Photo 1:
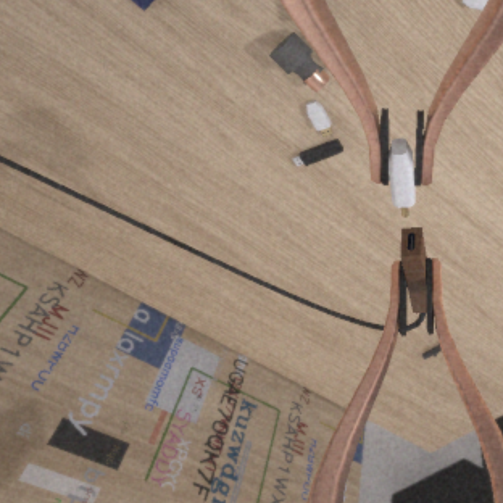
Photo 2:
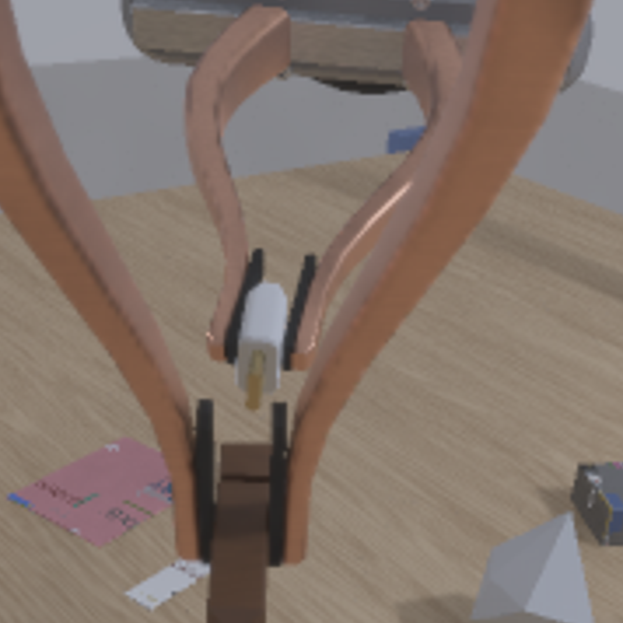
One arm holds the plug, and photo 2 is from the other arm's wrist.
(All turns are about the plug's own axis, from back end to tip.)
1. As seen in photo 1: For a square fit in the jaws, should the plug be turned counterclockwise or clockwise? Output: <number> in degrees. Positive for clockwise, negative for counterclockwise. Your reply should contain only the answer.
3
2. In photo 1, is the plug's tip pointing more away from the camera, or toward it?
Away
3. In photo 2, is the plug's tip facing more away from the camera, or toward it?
Toward
